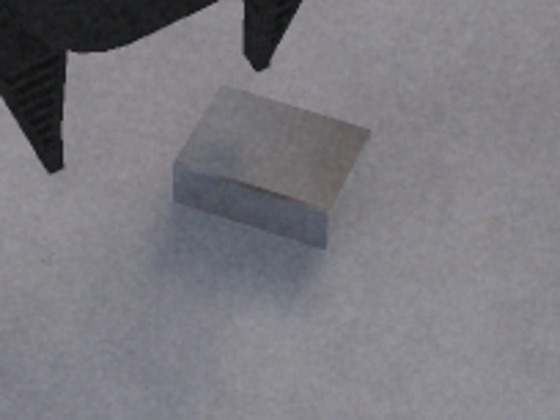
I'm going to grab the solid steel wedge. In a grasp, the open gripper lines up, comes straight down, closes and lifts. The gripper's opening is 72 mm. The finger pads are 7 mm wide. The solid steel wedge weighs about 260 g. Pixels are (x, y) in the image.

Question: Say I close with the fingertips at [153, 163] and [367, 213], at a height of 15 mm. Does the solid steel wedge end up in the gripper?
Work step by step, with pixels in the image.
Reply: Way in: clear.
The fingers overlap it by 8 mm from their tips.
Width at the pads: 53 mm
Once gripped, the pads press on it head-on.
Weight: about 260 g
Center of mass: [267, 169], 12 mm horizontally from the middle of where it's gripped
The pads can hold that.
Answer: Yes
